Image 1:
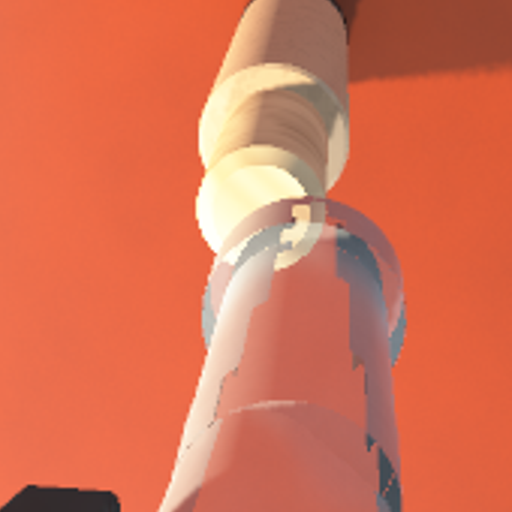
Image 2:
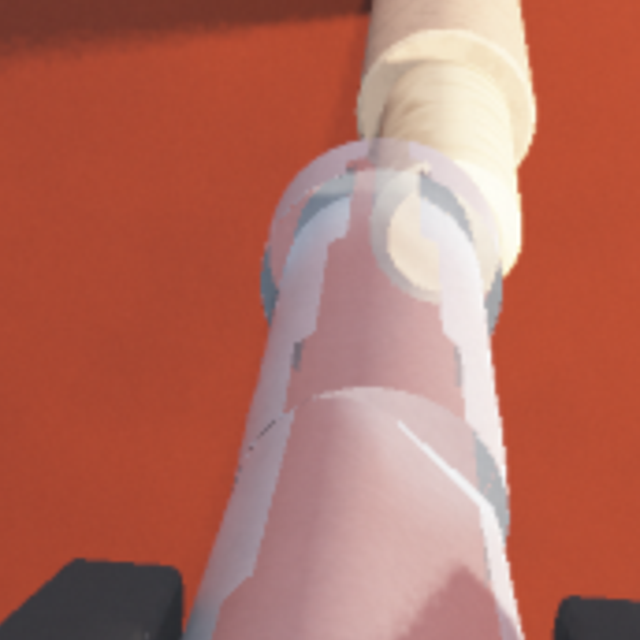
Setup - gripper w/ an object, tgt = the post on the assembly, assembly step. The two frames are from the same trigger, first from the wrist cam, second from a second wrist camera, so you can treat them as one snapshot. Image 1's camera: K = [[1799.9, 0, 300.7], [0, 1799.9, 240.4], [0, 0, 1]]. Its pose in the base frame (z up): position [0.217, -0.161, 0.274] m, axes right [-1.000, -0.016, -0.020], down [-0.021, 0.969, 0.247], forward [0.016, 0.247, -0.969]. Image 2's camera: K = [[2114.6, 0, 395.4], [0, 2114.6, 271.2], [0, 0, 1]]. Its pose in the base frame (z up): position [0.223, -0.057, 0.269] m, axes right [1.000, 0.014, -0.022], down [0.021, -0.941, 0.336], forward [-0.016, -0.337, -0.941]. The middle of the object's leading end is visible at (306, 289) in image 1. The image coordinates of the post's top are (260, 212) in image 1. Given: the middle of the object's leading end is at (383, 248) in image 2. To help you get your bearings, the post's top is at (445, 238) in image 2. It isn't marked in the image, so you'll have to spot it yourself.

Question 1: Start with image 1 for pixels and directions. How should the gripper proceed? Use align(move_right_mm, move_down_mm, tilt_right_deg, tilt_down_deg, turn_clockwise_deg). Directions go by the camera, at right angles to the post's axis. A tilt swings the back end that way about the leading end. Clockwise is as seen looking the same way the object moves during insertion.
align(-5.1, -4.1, 1, -1, 0)
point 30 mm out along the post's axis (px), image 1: (246, 291)
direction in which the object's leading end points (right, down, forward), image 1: [0.03, -0.27, 0.96]
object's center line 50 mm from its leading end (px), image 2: (370, 503)
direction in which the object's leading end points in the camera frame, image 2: [0.01, -0.31, 0.95]
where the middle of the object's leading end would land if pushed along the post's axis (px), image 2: (388, 194)
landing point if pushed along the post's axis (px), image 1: (309, 250)
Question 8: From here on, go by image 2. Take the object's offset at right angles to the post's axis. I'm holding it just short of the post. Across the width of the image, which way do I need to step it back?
To the right.
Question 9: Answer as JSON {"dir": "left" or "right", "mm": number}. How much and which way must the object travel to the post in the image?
{"dir": "right", "mm": 5}
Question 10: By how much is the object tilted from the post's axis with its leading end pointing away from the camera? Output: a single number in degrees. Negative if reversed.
1
